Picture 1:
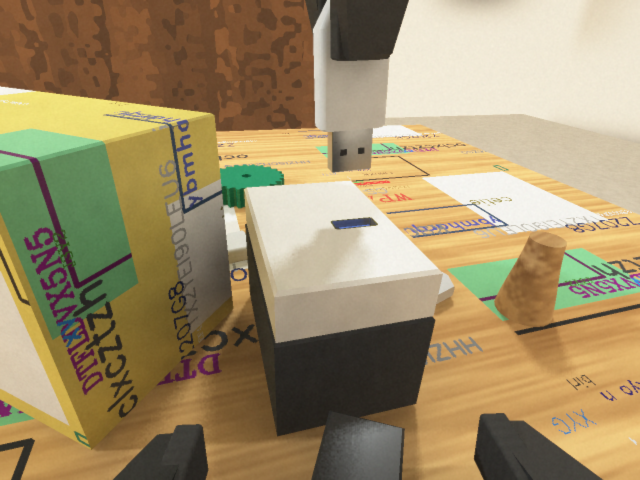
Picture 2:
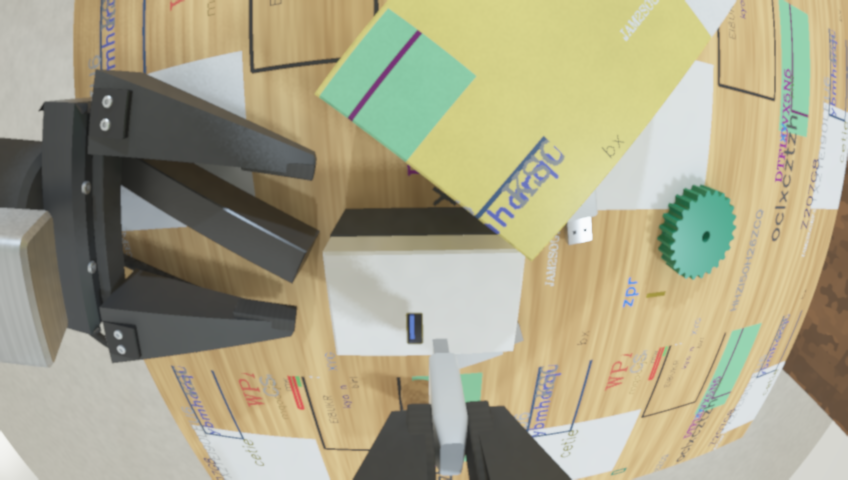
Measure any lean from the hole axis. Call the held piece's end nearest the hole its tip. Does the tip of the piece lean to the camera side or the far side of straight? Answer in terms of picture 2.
It leans to the far side, by 3°.
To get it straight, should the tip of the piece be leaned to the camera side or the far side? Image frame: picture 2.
Lean it 3° to the camera side.
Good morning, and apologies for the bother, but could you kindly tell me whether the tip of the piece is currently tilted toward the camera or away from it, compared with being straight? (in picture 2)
Away
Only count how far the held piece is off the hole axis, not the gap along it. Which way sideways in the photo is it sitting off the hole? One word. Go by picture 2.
right
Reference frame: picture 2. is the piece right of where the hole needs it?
yes
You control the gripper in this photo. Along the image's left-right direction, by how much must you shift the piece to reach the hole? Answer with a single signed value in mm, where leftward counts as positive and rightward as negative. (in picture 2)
+7.6 mm
